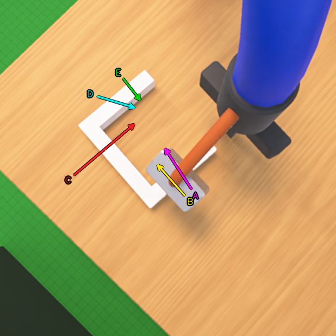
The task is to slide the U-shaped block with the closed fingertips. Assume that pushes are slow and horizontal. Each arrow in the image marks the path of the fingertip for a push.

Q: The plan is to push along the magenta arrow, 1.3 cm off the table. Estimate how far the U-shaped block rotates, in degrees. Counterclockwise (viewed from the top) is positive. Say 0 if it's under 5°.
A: 10
